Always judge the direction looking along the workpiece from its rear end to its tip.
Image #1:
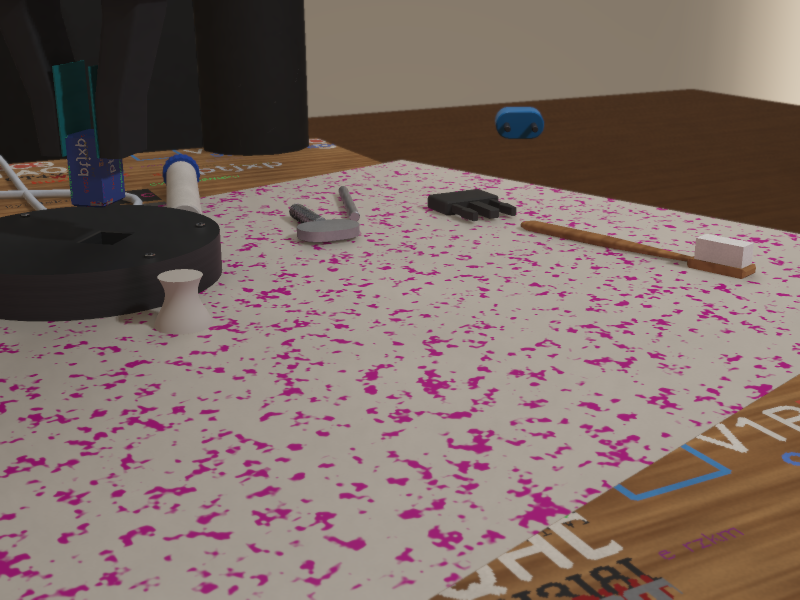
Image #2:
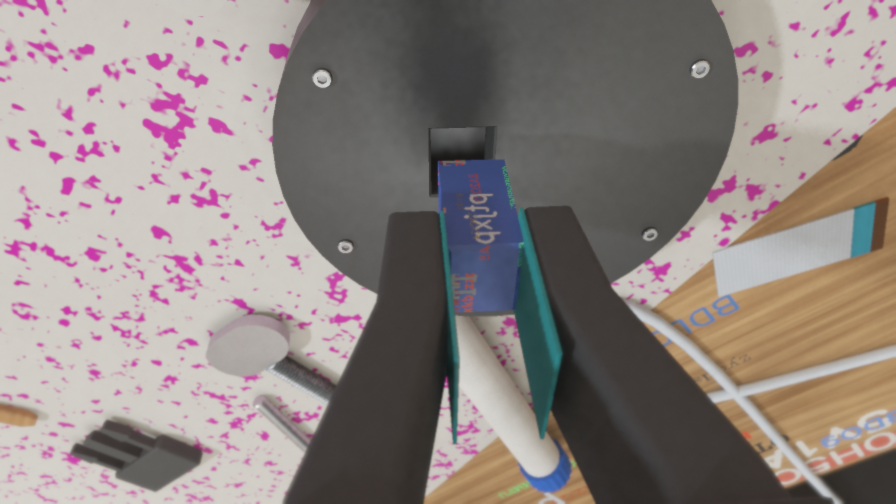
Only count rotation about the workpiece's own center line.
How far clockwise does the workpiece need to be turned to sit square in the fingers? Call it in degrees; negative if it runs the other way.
0
